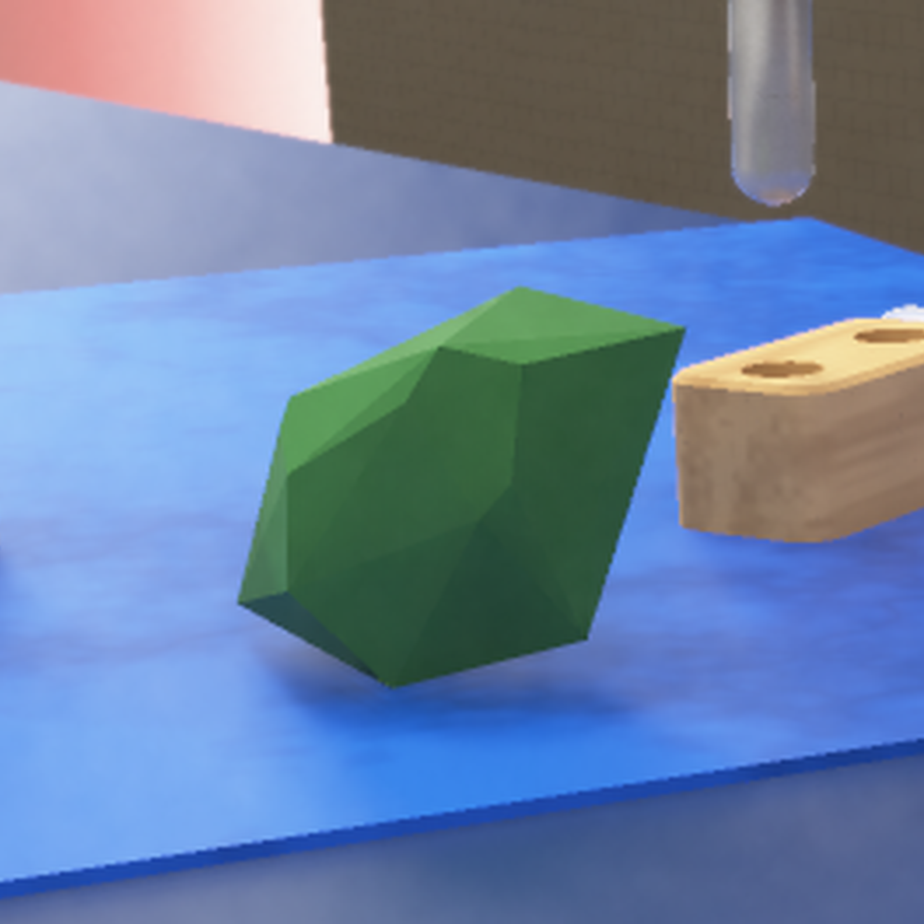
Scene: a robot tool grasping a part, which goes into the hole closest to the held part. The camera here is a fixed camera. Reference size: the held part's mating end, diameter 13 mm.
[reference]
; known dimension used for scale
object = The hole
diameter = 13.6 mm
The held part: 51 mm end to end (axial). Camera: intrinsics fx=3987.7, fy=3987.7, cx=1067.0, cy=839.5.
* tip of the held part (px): (774,203)
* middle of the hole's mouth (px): (782,369)
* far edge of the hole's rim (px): (782,361)
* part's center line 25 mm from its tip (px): (770,42)
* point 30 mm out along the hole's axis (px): (773,180)
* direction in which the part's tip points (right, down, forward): [0.00, 0.96, 0.27]
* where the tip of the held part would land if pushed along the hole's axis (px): (781,367)
